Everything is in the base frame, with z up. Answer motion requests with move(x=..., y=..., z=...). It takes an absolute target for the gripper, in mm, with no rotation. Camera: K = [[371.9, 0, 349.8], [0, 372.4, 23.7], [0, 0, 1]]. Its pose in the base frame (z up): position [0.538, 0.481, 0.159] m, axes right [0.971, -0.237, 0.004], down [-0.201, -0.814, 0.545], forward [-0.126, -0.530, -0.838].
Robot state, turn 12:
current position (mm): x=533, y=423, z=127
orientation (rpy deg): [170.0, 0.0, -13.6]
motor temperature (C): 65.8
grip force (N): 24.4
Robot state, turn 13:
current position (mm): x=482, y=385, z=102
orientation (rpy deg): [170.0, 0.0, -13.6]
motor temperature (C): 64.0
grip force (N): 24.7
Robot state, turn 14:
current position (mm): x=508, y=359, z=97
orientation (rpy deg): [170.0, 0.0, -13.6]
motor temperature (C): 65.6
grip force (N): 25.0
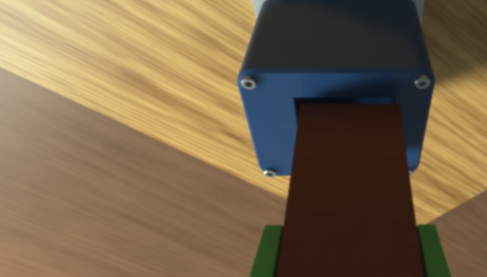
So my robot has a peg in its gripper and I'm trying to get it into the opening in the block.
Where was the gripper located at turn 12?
x=533, y=423, z=127

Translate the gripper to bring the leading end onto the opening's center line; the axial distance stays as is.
move(x=506, y=358, z=97)

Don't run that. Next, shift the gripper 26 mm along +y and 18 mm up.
move(x=508, y=385, z=115)
